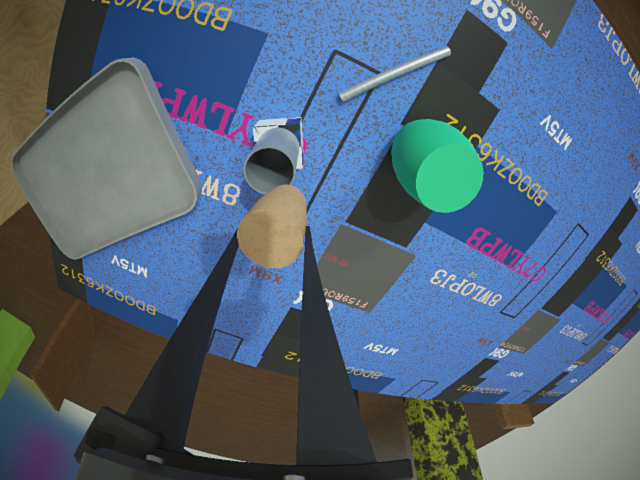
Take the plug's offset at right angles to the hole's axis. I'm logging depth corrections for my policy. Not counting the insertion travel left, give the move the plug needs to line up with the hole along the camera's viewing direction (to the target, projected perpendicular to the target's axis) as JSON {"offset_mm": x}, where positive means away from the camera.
{"offset_mm": -10.1}
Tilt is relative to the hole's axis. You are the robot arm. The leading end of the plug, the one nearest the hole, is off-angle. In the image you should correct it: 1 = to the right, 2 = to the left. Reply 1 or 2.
2
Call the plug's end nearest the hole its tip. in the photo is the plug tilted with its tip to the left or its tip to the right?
right
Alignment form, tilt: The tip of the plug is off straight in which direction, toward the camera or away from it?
The tip is off straight by 2.8° away from the camera.
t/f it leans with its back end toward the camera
true
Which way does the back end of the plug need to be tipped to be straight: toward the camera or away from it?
The back end needs to be tipped away from the camera.
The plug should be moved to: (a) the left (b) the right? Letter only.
a
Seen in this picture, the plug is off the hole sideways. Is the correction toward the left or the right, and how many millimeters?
Toward the left, 15.8 mm
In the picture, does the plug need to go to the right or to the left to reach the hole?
It needs to go to the left.
